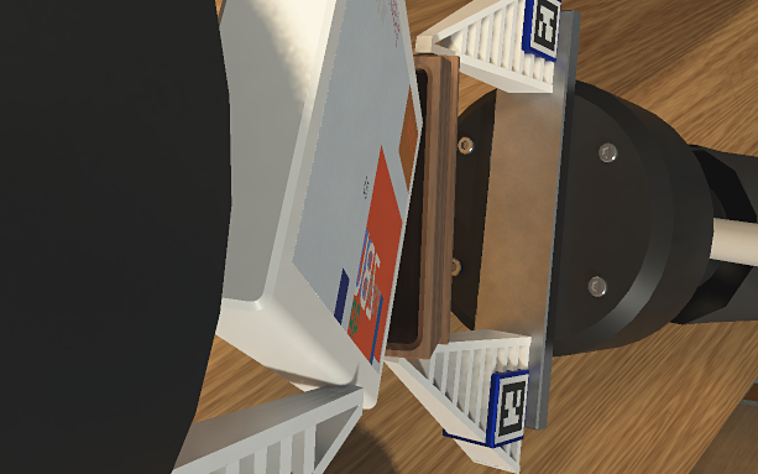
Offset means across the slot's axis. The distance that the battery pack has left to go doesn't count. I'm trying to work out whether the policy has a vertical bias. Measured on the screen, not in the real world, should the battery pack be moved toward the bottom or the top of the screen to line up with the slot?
Top
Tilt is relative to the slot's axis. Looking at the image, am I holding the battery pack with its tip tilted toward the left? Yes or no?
Yes
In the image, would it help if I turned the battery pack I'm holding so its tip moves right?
Yes
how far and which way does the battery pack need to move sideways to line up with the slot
1 mm right
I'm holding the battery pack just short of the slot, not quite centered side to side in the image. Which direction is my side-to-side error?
Leftward.
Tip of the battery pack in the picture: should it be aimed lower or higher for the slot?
higher
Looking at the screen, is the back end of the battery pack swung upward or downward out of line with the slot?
upward
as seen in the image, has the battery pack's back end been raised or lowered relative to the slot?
it's been raised.
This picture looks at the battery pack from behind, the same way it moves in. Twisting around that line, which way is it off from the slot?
Clockwise.
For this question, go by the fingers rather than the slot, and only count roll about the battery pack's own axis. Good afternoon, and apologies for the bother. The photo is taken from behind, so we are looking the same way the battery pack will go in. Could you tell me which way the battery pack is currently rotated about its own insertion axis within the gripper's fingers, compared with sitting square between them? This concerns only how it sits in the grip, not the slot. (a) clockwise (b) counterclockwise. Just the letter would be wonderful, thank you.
a
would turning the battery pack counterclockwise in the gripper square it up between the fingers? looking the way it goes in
yes
